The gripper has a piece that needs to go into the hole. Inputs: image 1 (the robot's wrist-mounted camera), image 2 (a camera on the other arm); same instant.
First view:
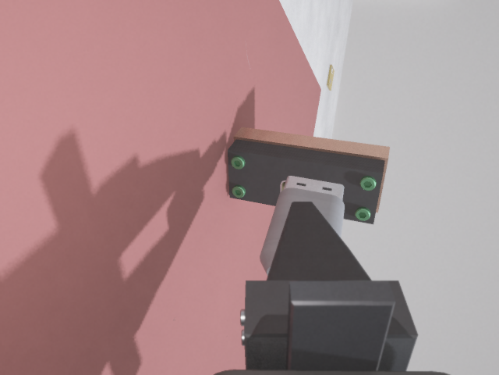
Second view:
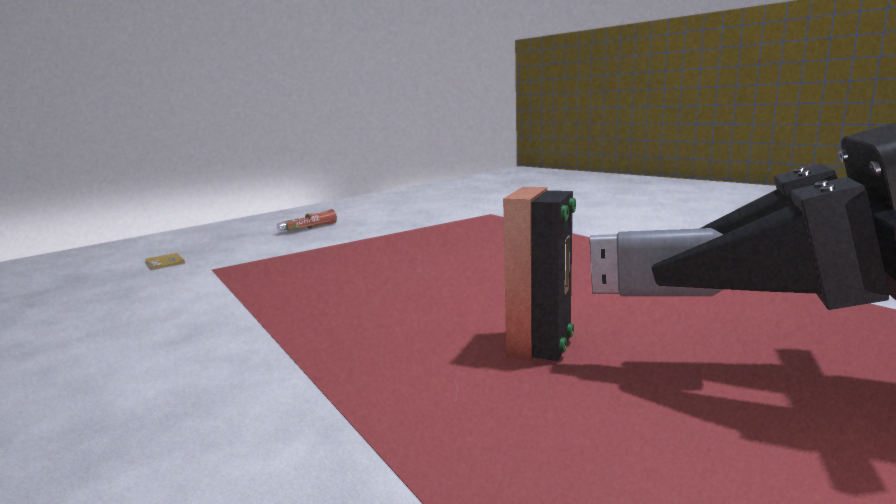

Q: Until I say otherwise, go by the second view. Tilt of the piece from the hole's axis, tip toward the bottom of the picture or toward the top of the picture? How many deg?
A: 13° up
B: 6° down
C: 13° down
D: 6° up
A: B
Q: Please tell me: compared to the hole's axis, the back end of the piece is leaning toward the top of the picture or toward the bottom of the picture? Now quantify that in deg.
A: 6° up
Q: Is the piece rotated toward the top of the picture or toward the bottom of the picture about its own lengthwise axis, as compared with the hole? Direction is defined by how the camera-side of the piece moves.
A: up
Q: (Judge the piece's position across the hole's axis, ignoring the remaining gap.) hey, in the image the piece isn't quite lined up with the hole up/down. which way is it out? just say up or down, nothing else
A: up
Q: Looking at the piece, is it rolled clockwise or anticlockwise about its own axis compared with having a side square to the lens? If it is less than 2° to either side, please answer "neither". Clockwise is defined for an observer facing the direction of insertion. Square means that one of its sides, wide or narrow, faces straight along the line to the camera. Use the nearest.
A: anticlockwise
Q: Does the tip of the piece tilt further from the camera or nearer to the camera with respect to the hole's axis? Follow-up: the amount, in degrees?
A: 3° nearer
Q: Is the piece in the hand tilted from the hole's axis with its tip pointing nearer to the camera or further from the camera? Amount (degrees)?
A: 3° nearer
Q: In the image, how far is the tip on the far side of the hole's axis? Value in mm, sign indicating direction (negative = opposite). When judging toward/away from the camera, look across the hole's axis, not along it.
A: -13
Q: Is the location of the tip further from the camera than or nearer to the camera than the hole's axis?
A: nearer
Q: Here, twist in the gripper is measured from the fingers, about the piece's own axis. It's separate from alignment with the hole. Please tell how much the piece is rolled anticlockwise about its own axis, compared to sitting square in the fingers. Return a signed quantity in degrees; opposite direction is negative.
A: -4
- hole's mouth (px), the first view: (307, 193)
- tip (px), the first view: (314, 186)
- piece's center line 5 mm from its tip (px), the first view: (313, 193)
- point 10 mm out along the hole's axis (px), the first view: (302, 204)
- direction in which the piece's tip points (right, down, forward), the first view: [0.26, -0.59, 0.76]
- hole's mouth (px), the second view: (567, 264)
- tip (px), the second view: (591, 264)
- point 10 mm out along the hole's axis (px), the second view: (589, 266)
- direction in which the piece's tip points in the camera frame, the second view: [-0.94, 0.03, 0.34]
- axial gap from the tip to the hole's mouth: 13 mm
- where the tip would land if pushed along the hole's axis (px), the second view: (561, 262)
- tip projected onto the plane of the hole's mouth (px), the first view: (320, 172)
